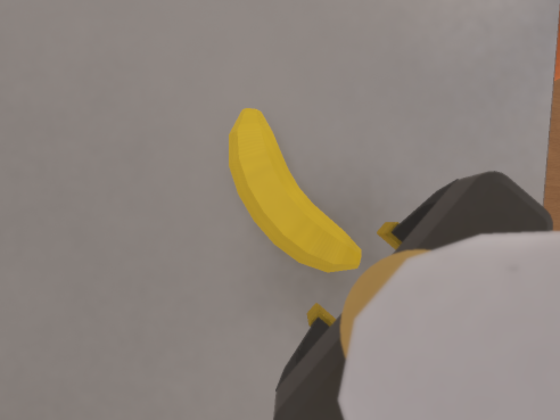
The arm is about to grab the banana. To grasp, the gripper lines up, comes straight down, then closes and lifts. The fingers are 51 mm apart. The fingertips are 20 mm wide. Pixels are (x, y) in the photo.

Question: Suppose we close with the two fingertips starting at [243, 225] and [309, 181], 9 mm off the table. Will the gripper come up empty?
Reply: No
